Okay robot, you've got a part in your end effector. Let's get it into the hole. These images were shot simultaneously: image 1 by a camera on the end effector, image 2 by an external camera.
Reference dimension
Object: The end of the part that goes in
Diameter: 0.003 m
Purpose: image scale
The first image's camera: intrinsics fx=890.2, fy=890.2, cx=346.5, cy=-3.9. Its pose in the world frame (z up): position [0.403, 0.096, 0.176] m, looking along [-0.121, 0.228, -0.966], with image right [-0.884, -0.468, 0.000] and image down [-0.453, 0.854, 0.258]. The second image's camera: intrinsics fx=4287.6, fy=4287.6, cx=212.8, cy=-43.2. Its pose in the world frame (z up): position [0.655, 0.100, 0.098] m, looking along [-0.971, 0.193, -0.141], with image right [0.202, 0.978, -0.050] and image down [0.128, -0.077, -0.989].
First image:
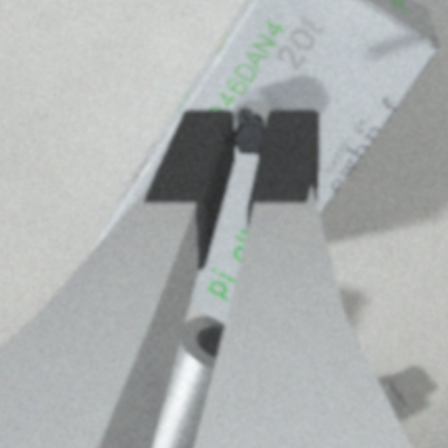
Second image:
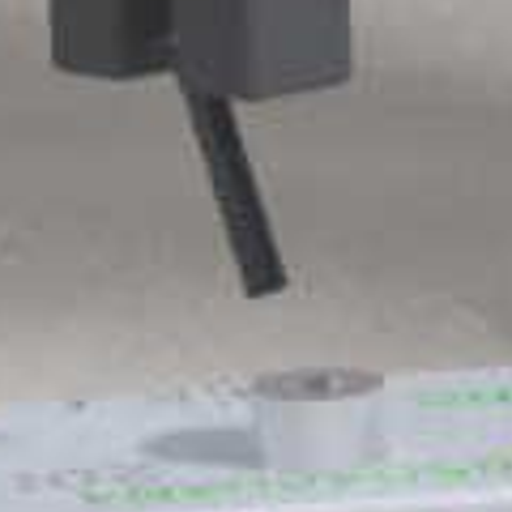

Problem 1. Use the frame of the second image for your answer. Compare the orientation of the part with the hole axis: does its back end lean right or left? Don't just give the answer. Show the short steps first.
Tip at (267, 290)
10 mm back along its center line: (221, 144)
If it were straight, that would be at (260, 137)
The difference has a component of 39.2 px left
At about 15.64 px/mm, that's 39.2 / 15.64 = 2.5 mm
Its back end leans asin(2.5 / 10) = 14° that way, so its tip points right
Final answer: left
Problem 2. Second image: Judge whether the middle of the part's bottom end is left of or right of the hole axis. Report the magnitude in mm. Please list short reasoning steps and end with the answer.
Tip at (267, 290), hole at (317, 384)
Gap along the axis ≈ 7.1 mm
Pushed straight in, it lands at (273, 398)
Its miss has a component of 44.7 px left
Scale that way ≈ 15.41 px/mm
Offset = 44.7 / 15.41 = 2.9 mm
Final answer: 2.9 mm left
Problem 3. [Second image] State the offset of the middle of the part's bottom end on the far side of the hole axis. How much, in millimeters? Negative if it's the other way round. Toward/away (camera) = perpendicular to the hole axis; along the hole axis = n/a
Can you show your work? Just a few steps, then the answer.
The second image: tip at (267, 290), hole at (317, 384)
The first image: tip at (245, 115), hole at (254, 123)
Let g be the gap along the axis, d the offset away from the second image's camera, and s the offset to the right in the second image
s ≈ -2.9 mm
In the second image it looks 6.1 mm out along the axis: 0.97 g + 0.24 d = 6.1
In the first image it looks -1.8 mm across the axis (right is positive): 0.9 d - 0.43 s = -1.8
Solving: g = 7.1 mm, d = -3.4 mm
Final answer: -3.4
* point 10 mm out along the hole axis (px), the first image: (248, 147)
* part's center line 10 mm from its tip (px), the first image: (247, 128)
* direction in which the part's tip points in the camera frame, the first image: [-0.16, -0.06, 0.99]
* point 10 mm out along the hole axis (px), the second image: (309, 234)
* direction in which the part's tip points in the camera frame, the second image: [0.30, 0.94, 0.14]
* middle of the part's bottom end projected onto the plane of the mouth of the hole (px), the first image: (249, 100)
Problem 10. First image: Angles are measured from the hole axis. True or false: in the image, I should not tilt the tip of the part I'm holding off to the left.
True
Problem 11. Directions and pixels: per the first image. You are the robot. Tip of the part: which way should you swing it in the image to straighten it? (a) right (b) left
a
